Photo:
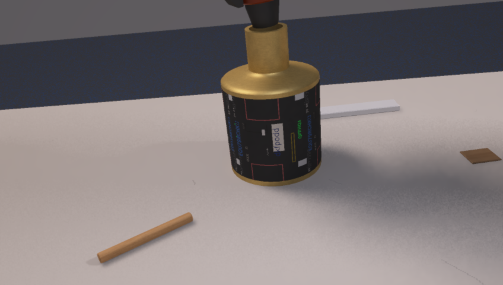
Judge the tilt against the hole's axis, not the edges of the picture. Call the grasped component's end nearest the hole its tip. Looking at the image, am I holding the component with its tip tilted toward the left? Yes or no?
No
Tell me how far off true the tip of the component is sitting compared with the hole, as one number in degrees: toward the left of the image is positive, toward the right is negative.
-5°
